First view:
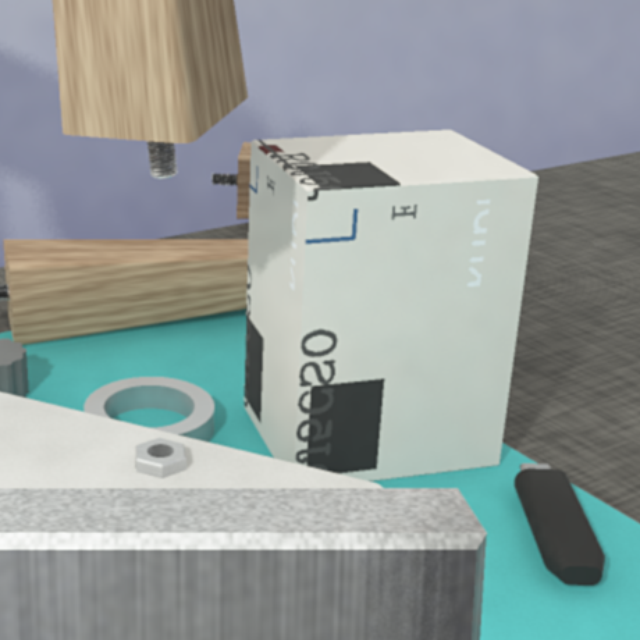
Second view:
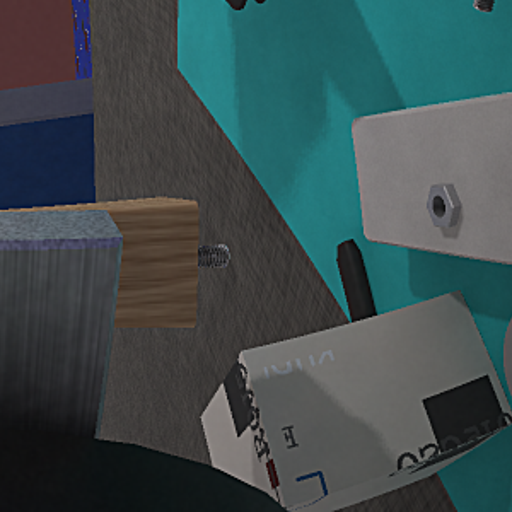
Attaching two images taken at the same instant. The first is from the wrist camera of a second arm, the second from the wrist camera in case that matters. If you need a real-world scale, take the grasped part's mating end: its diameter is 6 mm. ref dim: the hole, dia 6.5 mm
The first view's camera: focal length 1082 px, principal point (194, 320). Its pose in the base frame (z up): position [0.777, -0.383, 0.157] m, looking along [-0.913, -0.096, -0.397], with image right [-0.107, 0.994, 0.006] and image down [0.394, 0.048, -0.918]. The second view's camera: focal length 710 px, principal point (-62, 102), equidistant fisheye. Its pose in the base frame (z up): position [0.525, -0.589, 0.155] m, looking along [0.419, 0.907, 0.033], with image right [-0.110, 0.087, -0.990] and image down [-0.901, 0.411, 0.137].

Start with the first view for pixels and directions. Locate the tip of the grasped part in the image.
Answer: (164, 173)
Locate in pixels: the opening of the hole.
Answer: (160, 450)
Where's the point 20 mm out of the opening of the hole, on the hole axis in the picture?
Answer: (160, 376)
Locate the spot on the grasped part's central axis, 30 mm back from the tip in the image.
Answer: (148, 35)
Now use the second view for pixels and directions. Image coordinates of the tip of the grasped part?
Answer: (225, 255)
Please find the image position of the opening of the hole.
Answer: (438, 206)
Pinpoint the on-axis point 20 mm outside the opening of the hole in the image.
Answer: (384, 220)
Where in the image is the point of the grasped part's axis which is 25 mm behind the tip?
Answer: (133, 260)
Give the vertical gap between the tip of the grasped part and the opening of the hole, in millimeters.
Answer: 69.0 mm
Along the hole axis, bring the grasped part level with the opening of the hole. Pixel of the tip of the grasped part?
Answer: (436, 206)
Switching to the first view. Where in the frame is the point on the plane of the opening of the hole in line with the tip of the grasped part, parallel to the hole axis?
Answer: (165, 451)
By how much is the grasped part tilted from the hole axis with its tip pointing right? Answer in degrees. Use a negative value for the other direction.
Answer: 6
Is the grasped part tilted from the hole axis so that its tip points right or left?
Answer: right
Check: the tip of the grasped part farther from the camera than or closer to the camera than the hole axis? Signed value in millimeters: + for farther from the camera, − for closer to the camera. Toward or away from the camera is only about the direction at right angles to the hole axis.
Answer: -0.5
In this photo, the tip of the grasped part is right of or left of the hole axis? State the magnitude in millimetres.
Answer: right, 1.2 mm
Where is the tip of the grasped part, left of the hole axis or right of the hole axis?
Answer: right
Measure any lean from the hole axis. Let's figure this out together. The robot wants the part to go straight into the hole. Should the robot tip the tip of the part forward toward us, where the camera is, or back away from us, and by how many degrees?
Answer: Forward toward us, 6 degrees.
